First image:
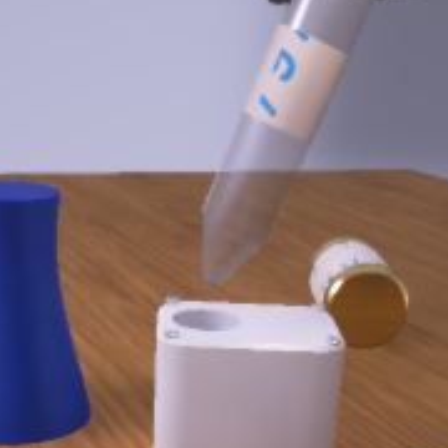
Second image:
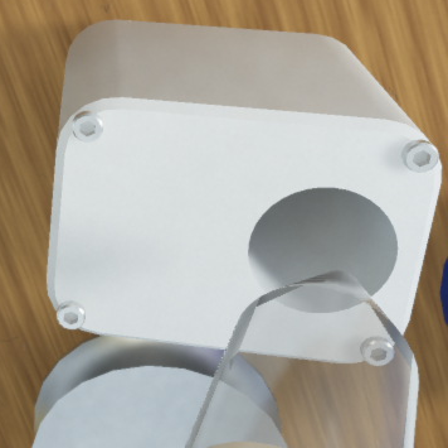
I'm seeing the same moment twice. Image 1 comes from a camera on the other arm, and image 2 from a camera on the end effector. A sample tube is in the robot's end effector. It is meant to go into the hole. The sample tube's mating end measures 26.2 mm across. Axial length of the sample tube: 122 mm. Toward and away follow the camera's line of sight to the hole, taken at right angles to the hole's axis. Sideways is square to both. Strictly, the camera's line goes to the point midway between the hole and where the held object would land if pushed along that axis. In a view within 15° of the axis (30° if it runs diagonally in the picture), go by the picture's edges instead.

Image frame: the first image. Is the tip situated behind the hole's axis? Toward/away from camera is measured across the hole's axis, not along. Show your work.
The first image: tip at (210, 282), hole at (206, 319)
The second image: tip at (339, 287), hole at (321, 251)
Let g be the gap along the axis, d the offset away from the first image's camera, and s the offset to the right in the first image
s ≈ 0.6 mm
In the first image it looks 13.7 mm out along the axis: 0.95 g + 0.3 d = 13.7
In the second image it looks 6.5 mm out along the axis: 0.53 g + 0.72 d - 0.45 s = 6.5
Solving: g = 14.9 mm, d = -1.6 mm
Answer: No
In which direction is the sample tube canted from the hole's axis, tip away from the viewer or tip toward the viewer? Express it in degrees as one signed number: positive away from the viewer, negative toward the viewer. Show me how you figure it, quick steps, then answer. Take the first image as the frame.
If it were straight, the sample tube would be seen about 75° from end-on
It's seen about 77° from end-on
Its tail end leans 77 - 75 = 2° away from the viewer, so its tip points toward the viewer
Answer: -2
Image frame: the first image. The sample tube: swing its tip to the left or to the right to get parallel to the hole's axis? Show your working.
Tip at (210, 282)
50 mm back along its center line: (265, 154)
If it were straight, that would be at (217, 143)
The difference has a component of 48.4 px to the right
At about 2.84 px/mm, that's 48.4 / 2.84 = 17.0 mm
Its tail end leans asin(17.0 / 50) = 20° that way, so its tip points to the left
Answer: Right
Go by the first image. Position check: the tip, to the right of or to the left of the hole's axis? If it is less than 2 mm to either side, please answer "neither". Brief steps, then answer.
Tip at (210, 282), hole at (206, 319)
Gap along the axis ≈ 14.8 mm
Pushed straight in, it lands at (208, 320)
Its miss has a component of 1.7 px to the right
Scale that way ≈ 2.63 px/mm
Offset = 1.7 / 2.63 = 0.6 mm
Answer: neither
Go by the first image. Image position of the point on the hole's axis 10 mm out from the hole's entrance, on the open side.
(208, 294)
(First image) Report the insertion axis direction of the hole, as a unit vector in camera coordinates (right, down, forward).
[-0.06, 0.91, 0.42]
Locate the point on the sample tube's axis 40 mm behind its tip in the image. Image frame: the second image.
(303, 432)
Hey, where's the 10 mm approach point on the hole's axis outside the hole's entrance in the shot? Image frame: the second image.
(335, 280)
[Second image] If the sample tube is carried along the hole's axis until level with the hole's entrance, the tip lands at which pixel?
(320, 244)
